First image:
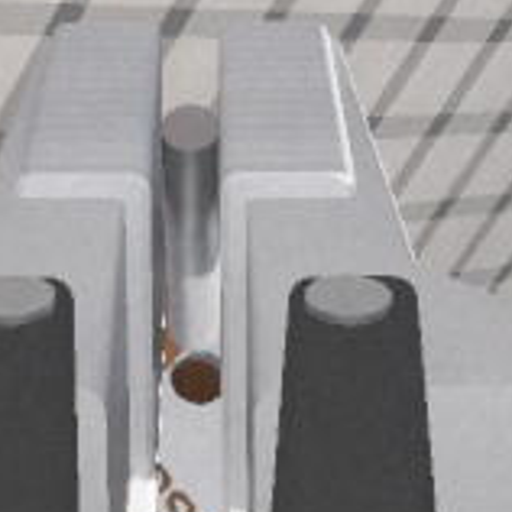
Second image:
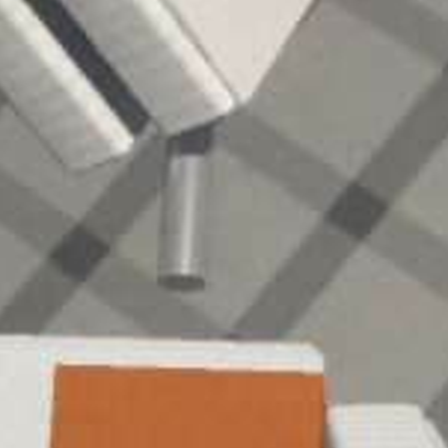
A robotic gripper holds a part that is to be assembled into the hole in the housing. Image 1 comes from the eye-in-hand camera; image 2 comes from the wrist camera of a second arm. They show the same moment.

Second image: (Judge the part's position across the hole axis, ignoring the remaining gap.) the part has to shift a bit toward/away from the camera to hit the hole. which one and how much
toward, 1.0 mm
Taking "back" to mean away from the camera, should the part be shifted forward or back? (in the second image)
forward
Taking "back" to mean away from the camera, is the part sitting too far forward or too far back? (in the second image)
too far back
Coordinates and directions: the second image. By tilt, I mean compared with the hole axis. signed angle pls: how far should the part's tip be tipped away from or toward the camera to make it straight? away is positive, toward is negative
+8°
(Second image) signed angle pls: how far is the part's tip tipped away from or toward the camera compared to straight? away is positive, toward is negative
-8°
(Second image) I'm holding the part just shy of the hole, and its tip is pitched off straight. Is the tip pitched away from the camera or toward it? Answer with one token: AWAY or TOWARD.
TOWARD
